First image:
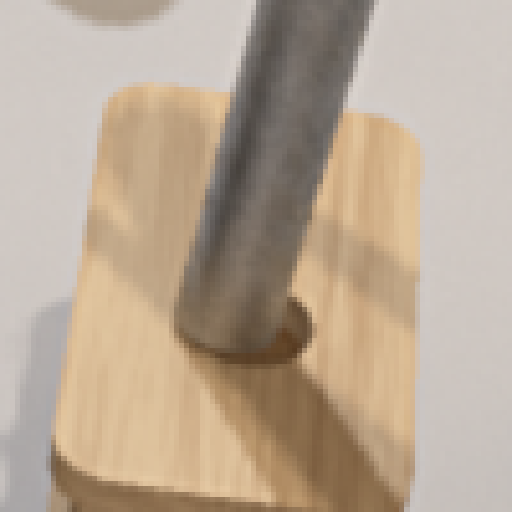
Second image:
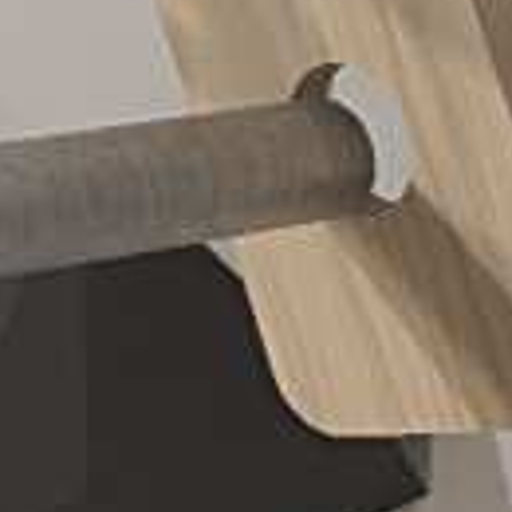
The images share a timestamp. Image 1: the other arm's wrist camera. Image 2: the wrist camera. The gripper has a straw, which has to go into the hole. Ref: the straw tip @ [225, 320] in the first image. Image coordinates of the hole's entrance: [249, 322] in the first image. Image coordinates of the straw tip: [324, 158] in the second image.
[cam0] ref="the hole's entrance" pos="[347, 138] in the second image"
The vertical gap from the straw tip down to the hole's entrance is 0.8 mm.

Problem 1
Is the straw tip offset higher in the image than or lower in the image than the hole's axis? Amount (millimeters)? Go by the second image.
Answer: lower, 1.0 mm

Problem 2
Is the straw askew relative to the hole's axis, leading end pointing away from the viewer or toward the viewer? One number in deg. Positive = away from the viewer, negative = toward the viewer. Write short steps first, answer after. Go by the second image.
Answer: Leading end at [324, 158]
30 mm back along its center line: [47, 201]
If it were straight, that would be at [36, 239]
The difference has a component of 20.6 px toward the viewer
At about 7.59 px/mm, that's 20.6 / 7.59 = 2.7 mm
Its rear end leans asin(2.7 / 30) = 5° that way, so its leading end points away from the viewer
Answer: 5

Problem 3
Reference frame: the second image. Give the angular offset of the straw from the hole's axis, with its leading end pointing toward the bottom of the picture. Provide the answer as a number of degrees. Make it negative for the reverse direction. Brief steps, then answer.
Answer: Leading end at [324, 158]
30 mm back along its center line: [47, 201]
If it were straight, that would be at [36, 239]
The difference has a component of 33.4 px toward the top of the picture
At about 12.77 px/mm, that's 33.4 / 12.77 = 2.6 mm
Its rear end leans asin(2.6 / 30) = 5° that way, so its leading end points toward the bottom of the picture
Answer: 5

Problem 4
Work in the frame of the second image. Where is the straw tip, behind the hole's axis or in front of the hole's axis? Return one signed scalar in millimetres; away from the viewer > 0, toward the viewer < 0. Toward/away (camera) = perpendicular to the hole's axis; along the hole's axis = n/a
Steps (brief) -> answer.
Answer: The second image: leading end at [324, 158], hole at [347, 138]
The first image: leading end at [225, 320], hole at [249, 322]
Let g be the gap along the axis, d the offset away from the second image's camera, and s the offset downward in the second image
s ≈ 1.0 mm
In the second image it looks 2.2 mm out along the axis: 0.73 g + 0.68 d = 2.2
In the first image it looks -2.3 mm across the axis (right is positive): -0.99 d + 0.12 s = -2.3
Solving: g = 0.7 mm, d = 2.4 mm
Answer: 2.4
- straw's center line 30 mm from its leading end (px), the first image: [298, 61]
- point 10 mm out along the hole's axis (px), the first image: [263, 244]
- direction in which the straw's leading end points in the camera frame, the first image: [-0.20, 0.74, 0.64]
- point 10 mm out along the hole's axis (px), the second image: [254, 164]
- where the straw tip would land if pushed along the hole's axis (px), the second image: [331, 156]
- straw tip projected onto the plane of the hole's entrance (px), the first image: [224, 326]

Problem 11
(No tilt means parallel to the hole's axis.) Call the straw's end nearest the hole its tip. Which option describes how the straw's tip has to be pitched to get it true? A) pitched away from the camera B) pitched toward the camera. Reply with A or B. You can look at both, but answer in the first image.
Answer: A

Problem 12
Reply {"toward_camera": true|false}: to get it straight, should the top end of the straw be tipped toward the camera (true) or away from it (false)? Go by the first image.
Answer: {"toward_camera": true}

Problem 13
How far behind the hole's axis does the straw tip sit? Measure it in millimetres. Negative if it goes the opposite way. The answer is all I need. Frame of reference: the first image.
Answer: -1.3

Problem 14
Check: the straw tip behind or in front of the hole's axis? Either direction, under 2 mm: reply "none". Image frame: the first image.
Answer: none
